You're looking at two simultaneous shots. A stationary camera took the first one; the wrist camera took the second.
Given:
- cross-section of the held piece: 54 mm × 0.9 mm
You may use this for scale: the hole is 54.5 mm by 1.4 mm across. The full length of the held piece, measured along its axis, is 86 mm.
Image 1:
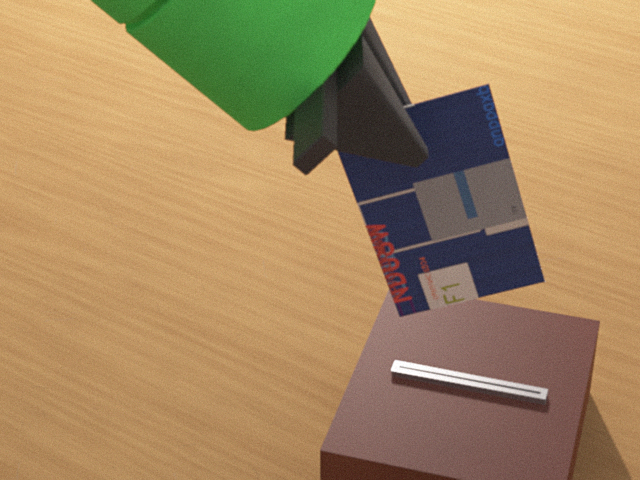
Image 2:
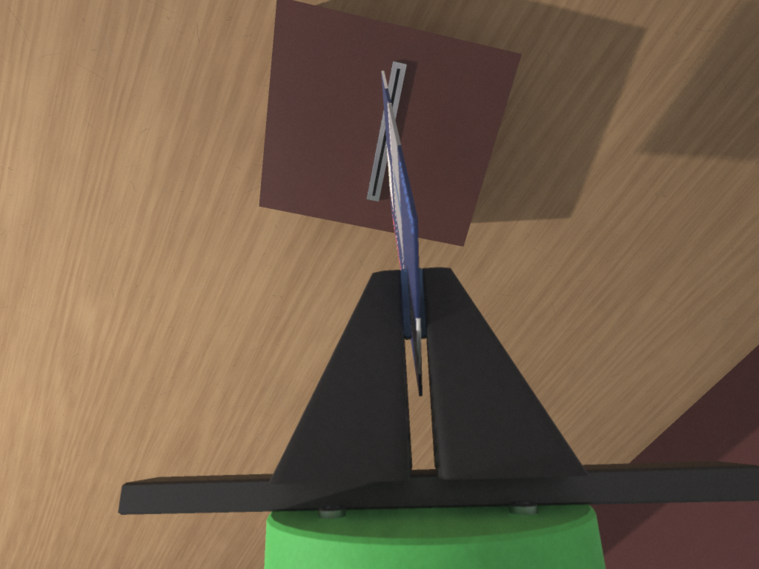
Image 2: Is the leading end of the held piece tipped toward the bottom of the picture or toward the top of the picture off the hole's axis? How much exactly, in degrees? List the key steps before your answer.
Leading end at [388, 150]
50 mm back along its center line: [402, 229]
If it were straight, that would be at [390, 177]
The difference has a component of 54.0 px toward the bottom of the picture
At about 3.7 px/mm, that's 54.0 / 3.7 = 14.6 mm
Its tail end leans asin(14.6 / 50) = 17° that way, so its leading end points toward the top of the picture
Answer: Up, 17 degrees

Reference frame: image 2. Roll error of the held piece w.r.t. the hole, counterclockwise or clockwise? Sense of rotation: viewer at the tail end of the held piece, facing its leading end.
Counterclockwise

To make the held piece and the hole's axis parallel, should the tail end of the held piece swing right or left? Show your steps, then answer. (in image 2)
Leading end at [388, 150]
50 mm back along its center line: [402, 229]
If it were straight, that would be at [390, 177]
The difference has a component of 12.7 px right
At about 3.76 px/mm, that's 12.7 / 3.76 = 3.4 mm
Its tail end leans asin(3.4 / 50) = 4° that way, so its leading end points left
Answer: Left
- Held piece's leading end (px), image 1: [471, 299]
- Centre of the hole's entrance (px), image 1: [468, 379]
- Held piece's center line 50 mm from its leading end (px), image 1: [436, 192]
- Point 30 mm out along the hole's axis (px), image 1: [473, 317]
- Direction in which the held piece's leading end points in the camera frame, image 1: [0.31, 0.75, 0.58]
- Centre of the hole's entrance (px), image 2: [385, 136]
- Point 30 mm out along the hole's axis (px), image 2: [385, 144]
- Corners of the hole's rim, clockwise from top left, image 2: [396, 70], [399, 71], [375, 194], [372, 193]
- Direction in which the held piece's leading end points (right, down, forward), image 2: [-0.06, -0.67, 0.74]
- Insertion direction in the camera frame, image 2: [0.01, -0.42, 0.91]
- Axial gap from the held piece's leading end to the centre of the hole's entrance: 38.9 mm
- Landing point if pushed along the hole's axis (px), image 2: [387, 138]
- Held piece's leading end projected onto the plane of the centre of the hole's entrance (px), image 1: [466, 380]

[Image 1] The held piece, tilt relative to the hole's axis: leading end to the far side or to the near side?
Far side

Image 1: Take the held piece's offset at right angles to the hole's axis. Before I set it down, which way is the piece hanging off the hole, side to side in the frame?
Left

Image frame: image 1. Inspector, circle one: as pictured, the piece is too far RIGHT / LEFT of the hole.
Left
